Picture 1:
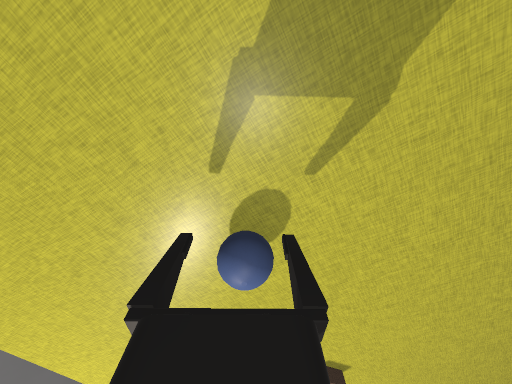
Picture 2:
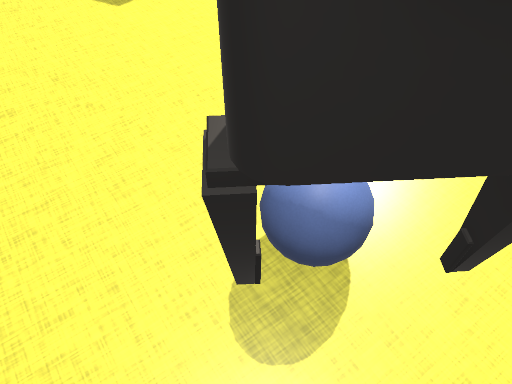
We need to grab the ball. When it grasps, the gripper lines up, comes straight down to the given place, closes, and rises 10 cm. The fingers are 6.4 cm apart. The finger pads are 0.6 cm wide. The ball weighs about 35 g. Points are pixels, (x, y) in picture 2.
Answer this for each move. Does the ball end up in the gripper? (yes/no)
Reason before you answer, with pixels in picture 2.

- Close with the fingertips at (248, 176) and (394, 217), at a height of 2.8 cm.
Way in: clear.
The fingers overlap it by 2.0 cm from their tips.
Width at the pads: 4.6 cm
Once gripped, the pads press on it about 15° from head-on.
Weight: about 35 g
Center of mass: (315, 209), 0.4 cm horizontally from the middle of where it's gripped
The pads can hold that.
Answer: yes
